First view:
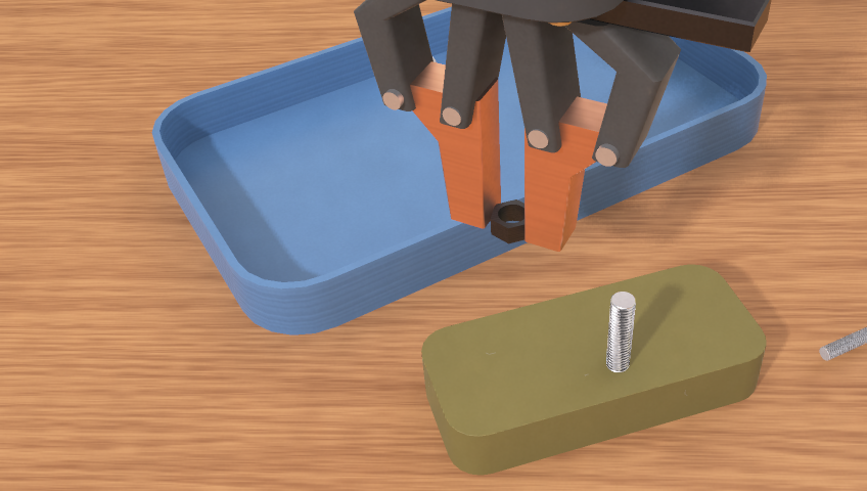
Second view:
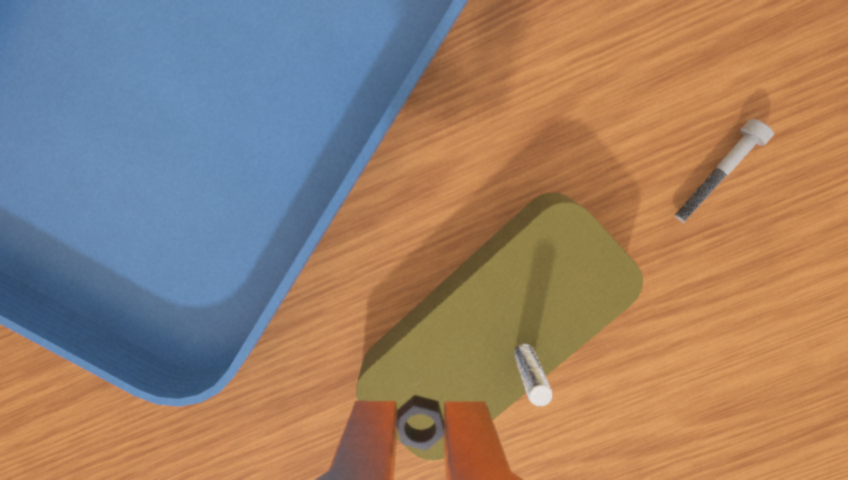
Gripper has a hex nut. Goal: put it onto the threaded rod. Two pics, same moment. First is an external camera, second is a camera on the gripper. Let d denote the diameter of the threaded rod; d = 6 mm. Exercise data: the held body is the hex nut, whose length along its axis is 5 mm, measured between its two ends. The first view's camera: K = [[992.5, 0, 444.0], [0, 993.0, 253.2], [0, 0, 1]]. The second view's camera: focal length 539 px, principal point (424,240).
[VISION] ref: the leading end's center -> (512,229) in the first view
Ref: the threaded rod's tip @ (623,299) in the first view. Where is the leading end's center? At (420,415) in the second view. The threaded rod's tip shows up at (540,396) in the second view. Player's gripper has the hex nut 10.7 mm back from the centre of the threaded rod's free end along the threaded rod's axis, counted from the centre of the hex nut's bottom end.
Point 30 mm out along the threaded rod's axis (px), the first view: (631,202)
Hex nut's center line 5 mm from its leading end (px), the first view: (512,213)
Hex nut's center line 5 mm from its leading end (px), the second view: (420,428)
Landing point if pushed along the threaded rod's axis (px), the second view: (421,390)
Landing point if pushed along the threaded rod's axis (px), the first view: (513,262)
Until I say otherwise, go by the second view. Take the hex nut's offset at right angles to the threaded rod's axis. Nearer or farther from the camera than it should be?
nearer
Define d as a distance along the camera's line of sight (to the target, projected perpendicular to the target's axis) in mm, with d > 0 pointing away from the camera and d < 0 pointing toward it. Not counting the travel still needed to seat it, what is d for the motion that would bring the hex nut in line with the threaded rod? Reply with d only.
6.9
